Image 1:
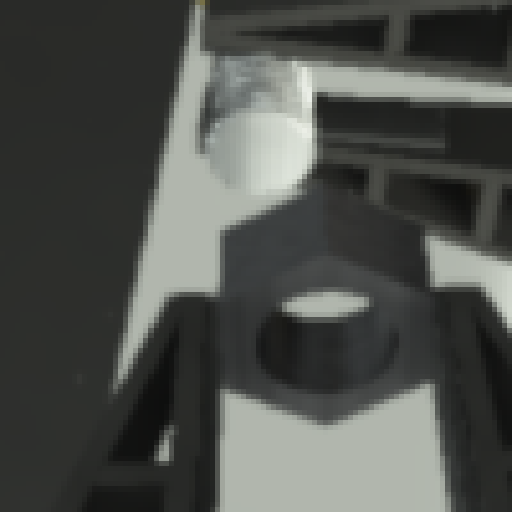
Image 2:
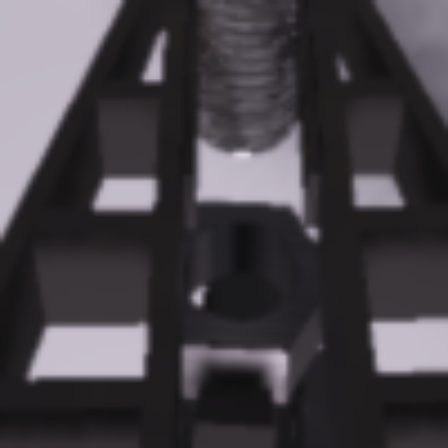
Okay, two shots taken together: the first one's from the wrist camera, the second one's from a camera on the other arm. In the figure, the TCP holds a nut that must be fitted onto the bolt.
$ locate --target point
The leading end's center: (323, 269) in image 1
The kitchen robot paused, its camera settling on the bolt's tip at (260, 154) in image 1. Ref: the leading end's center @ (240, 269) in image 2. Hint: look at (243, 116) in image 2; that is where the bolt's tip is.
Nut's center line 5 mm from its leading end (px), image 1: (325, 312)
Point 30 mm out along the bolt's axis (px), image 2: (238, 311)
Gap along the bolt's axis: 15.3 mm
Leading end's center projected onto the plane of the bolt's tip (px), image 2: (243, 161)
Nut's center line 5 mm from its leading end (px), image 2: (240, 300)
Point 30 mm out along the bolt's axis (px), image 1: (259, 407)

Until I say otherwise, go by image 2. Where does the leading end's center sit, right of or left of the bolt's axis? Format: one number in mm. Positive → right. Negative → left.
0.1
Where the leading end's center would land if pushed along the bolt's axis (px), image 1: (317, 156)

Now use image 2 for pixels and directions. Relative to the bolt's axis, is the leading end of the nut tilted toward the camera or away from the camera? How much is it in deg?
0 degrees

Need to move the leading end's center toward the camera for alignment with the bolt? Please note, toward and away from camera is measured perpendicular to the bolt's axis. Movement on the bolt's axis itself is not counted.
No

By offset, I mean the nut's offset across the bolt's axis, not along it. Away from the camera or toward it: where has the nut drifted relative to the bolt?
Toward it

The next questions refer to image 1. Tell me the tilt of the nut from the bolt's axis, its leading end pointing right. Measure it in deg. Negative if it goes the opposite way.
0
